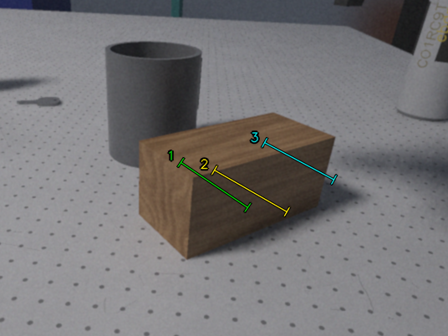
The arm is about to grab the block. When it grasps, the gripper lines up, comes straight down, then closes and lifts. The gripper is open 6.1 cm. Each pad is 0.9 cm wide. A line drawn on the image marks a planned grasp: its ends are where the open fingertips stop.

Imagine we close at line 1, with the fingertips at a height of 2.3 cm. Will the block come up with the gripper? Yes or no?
Yes
